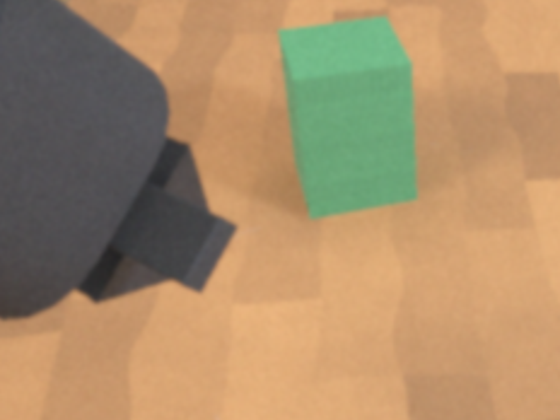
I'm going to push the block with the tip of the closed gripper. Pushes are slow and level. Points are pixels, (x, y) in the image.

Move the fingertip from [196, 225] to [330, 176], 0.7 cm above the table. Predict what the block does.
It slides along with almost no turn.
